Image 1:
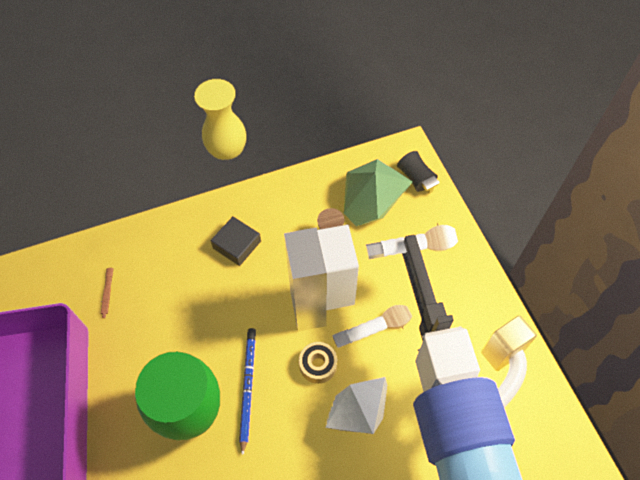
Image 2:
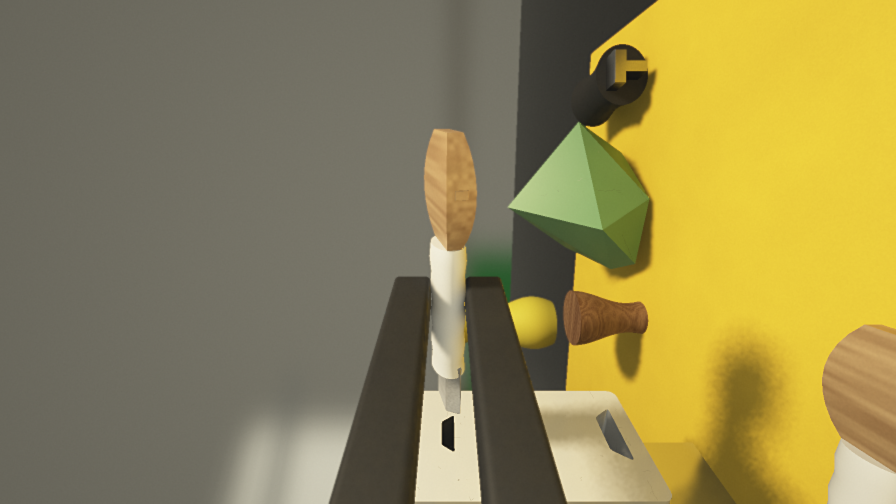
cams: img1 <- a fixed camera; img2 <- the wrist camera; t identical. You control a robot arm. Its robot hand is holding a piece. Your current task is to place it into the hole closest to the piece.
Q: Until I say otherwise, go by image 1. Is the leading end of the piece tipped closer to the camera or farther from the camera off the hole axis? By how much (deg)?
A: 0 degrees

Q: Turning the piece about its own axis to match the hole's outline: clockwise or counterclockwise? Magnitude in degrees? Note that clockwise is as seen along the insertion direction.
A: 16 degrees clockwise
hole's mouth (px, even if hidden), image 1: [351, 254]
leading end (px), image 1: [367, 251]
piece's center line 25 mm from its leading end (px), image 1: [393, 246]
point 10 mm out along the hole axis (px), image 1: [362, 252]
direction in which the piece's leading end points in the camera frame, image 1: [-0.98, 0.17, -0.09]
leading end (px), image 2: [447, 399]
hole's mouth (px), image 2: [448, 432]
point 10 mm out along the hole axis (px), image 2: [448, 410]
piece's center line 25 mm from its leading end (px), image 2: [447, 336]
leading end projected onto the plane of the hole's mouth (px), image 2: [447, 432]
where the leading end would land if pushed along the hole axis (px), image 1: [351, 254]
